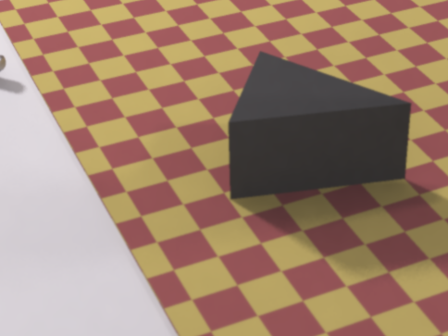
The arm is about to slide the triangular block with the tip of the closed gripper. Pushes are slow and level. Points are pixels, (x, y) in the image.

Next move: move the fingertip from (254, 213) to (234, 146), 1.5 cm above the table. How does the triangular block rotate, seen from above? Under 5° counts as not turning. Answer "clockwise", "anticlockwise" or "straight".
clockwise
